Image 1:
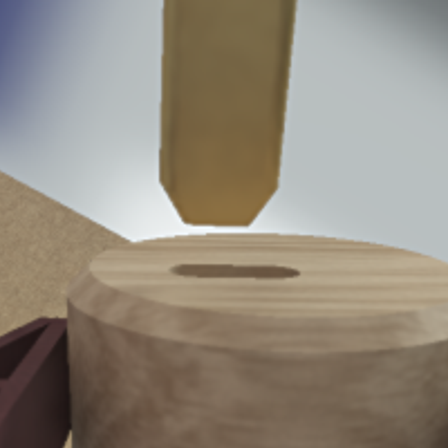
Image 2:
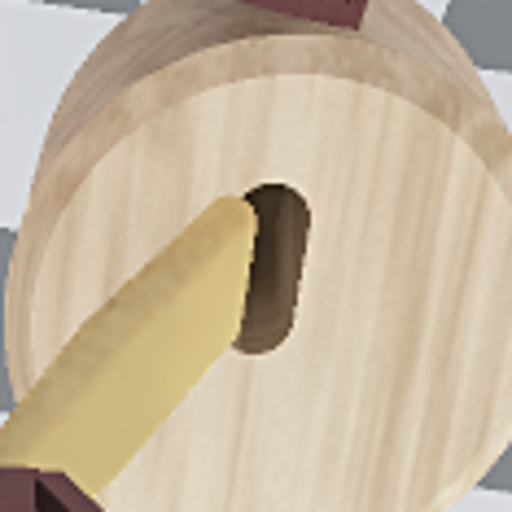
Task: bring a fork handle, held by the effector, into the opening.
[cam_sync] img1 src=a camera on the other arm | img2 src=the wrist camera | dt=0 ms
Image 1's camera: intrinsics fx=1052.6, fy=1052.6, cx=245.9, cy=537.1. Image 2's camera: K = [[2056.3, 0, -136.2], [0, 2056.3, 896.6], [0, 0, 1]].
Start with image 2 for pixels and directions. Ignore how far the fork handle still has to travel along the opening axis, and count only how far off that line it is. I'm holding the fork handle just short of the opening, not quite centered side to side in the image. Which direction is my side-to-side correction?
Rightward.
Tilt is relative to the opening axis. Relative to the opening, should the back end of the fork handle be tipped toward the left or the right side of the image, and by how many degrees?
Toward the right side, 15 degrees
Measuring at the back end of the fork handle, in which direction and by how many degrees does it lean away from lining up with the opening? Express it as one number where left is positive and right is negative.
+15°
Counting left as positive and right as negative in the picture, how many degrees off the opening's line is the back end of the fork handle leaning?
15°
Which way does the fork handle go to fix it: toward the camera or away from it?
Away from the camera, 2.7 mm.
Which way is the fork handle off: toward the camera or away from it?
Toward the camera, 2.7 mm.
